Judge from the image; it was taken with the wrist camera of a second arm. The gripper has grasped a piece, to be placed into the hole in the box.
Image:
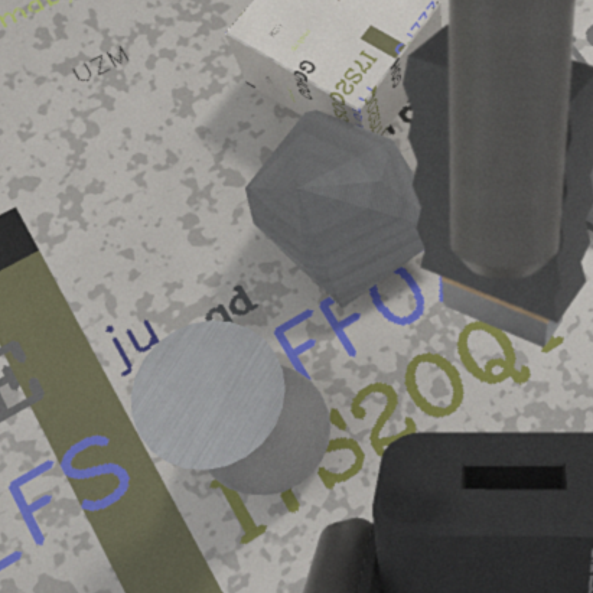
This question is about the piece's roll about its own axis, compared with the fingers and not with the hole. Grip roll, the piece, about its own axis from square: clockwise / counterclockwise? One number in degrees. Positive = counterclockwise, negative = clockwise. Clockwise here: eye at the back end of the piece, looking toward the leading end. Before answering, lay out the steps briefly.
Across its leading end, its midline runs from [455, 296] to [551, 335]
Square in the fingers, that would run from [447, 315] to [557, 315]
So it's rolled about 29° clockwise
So: -29
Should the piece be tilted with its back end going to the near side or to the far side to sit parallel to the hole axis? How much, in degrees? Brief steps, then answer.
If it were straight, the piece would be seen about 57° from end-on
It's seen about 43° from end-on
Its back end leans 57 - 43 = 14° to the near side, so its leading end points to the far side
So: Far side, 14°
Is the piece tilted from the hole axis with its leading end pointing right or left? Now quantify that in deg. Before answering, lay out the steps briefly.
Leading end at [502, 315]
10 mm back along its center line: [502, 236]
If it were straight, that would be at [501, 219]
The difference has a component of 1.2 px right
At about 11.51 px/mm, that's 1.2 / 11.51 = 0.1 mm
Its back end leans asin(0.1 / 10) = 1° that way, so its leading end points left
So: Left, 1°
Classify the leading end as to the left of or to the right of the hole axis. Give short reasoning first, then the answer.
Leading end at [502, 315], hole at [513, 475]
Gap along the axis ≈ 23.4 mm
Pushed straight in, it lands at [503, 495]
Its miss has a component of 10.3 px left
Scale that way ≈ 9.02 px/mm
Offset = 10.3 / 9.02 = 1.1 mm
So: Left
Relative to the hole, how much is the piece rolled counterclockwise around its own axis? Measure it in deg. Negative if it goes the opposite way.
-29
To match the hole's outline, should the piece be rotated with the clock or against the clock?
against
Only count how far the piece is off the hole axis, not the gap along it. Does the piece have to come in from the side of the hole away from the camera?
No
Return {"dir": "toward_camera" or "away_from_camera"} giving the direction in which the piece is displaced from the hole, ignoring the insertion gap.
{"dir": "toward_camera"}
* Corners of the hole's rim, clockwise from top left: [464, 463], [562, 464], [564, 487], [463, 487]
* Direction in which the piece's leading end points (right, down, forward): [0.00, 0.69, 0.72]
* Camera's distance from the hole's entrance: 9.5 cm
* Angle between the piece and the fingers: 15°
